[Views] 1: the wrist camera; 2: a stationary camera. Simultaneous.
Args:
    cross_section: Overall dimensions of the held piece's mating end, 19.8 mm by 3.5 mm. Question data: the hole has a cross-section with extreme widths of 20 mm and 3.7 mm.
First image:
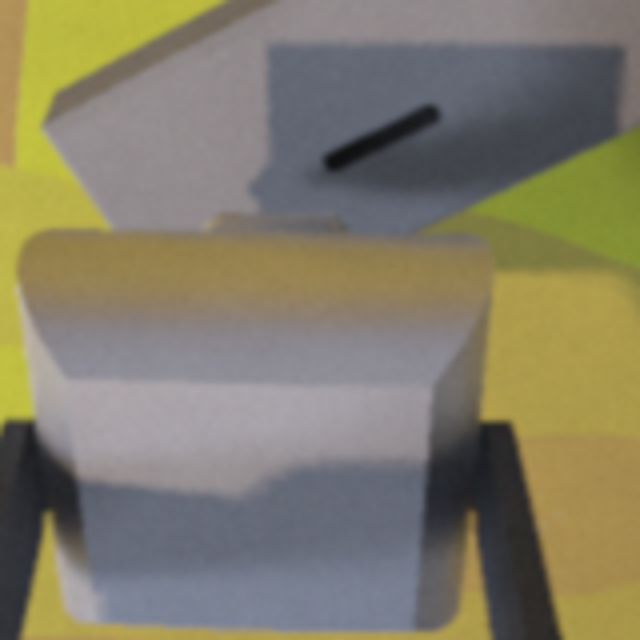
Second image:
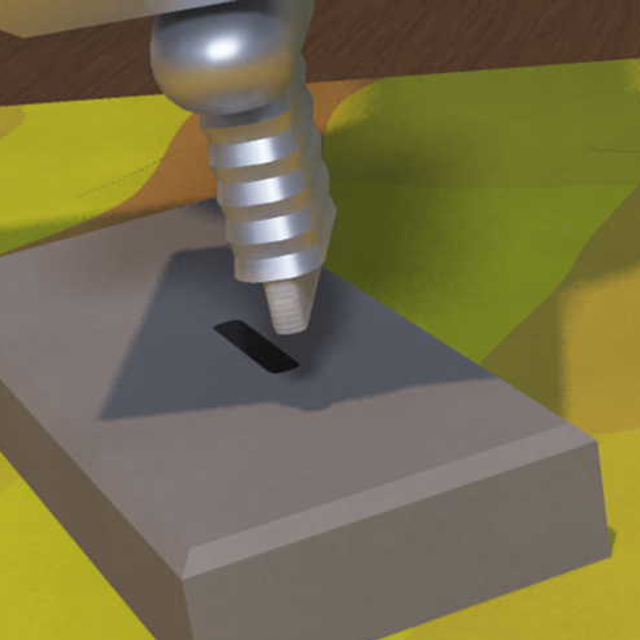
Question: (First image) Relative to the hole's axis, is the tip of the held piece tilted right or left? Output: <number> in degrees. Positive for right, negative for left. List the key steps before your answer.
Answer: Tip at [277, 223]
50 mm back along its center line: [258, 428]
If it were straight, that would be at [270, 443]
The difference has a component of 10.3 px left
At about 8.72 px/mm, that's 10.3 / 8.72 = 1.2 mm
Its tail end leans asin(1.2 / 50) = 1° that way, so its tip points right
=> 1

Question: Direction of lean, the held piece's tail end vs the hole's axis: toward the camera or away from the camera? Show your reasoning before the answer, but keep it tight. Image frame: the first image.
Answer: If it were straight, the held piece would be seen about 31° from end-on
It's seen about 28° from end-on
Its tail end leans 31 - 28 = 3° toward the camera, so its tip points away from the camera
=> toward

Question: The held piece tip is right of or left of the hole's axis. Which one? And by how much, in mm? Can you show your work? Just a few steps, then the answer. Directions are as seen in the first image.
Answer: Tip at [277, 223], hole at [381, 138]
Gap along the axis ≈ 11.1 mm
Pushed straight in, it lands at [278, 187]
Its miss has a component of 104.7 px left
Scale that way ≈ 6.46 px/mm
Offset = 104.7 / 6.46 = 16.2 mm
=> left, 16.2 mm

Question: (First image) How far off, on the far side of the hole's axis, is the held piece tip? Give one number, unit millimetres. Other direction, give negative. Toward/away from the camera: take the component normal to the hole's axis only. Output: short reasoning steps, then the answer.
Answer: The first image: tip at [277, 223], hole at [381, 138]
The second image: tip at [299, 298], hole at [255, 345]
Let g be the gap along the axis, d the offset away from the first image's camera, and s the offset to the right in the first image
s ≈ -16.2 mm
In the first image it looks 10.6 mm out along the axis: 0.45 g + 0.89 d + 0.08 s = 10.6
In the second image it looks 4.2 mm out along the axis: 0.93 g - 0.05 d + 0.36 s = 4.2
Solving: g = 11.2 mm, d = 7.7 mm
=> 7.7

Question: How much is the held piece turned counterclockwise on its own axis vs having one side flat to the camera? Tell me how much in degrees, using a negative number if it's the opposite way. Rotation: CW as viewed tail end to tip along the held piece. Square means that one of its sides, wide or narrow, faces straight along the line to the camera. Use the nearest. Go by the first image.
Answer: 5

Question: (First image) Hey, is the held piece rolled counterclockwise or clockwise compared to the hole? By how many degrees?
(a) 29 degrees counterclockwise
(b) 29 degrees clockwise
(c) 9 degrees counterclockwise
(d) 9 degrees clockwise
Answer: b

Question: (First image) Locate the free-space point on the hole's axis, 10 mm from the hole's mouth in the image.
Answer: [385, 168]

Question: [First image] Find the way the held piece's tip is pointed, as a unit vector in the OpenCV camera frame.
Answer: [0.03, -0.42, 0.91]

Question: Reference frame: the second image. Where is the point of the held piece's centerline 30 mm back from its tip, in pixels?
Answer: [240, 31]

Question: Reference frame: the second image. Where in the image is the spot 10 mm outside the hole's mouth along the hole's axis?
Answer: [241, 265]

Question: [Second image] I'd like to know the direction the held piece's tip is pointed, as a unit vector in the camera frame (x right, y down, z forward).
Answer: [0.20, 0.90, 0.39]

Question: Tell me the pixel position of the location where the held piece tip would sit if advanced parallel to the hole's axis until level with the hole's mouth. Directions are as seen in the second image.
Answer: [315, 392]

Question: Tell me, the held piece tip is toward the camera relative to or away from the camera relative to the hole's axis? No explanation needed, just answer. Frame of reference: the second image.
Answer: toward

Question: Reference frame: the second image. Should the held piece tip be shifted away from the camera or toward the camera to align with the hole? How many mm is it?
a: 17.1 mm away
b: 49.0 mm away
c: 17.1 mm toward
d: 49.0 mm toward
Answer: a

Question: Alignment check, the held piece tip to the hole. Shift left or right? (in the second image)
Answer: left
